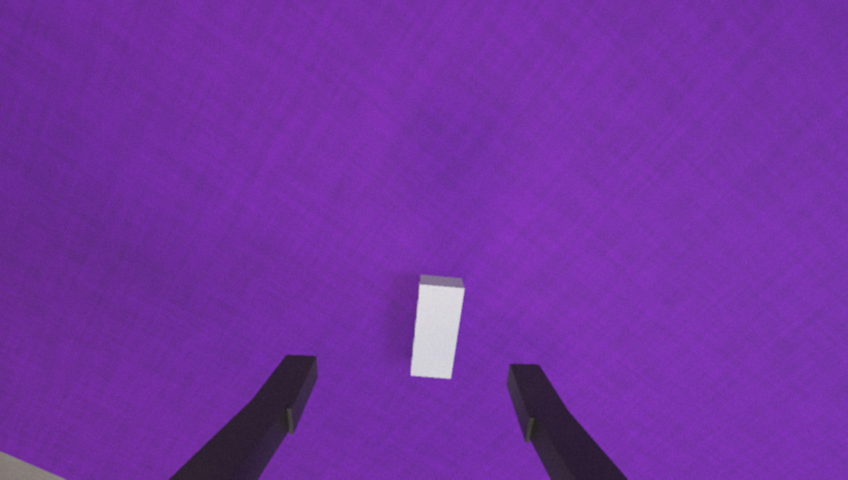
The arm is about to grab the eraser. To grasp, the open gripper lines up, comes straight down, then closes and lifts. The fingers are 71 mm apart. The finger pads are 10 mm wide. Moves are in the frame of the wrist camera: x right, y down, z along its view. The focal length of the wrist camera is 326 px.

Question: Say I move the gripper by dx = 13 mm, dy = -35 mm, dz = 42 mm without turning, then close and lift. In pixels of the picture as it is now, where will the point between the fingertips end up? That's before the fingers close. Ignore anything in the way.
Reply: (442, 268)

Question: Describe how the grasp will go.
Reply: The fingers miss it, and close on air.

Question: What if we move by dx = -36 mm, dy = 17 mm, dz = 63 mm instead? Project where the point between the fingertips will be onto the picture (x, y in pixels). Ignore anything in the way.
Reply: (352, 356)

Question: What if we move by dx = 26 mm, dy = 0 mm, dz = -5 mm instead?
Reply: (485, 376)

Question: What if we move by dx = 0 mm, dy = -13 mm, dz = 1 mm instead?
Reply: (413, 333)

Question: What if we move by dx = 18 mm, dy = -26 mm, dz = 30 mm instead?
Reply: (454, 288)
